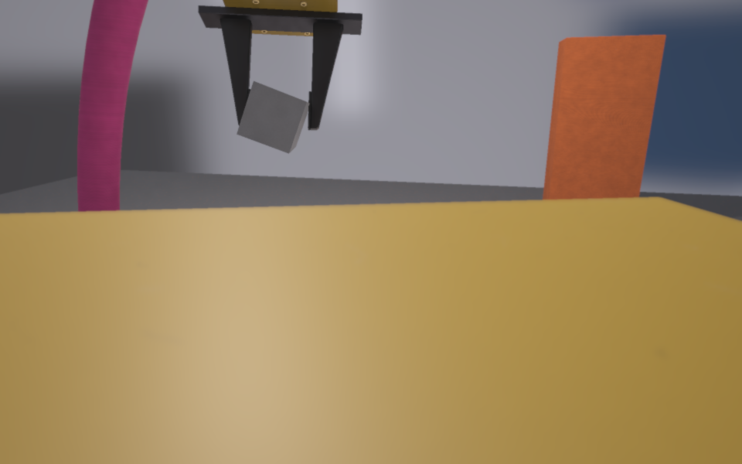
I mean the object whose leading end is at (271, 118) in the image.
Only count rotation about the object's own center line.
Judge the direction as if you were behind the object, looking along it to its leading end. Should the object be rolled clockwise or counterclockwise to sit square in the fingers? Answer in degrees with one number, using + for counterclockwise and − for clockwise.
-19
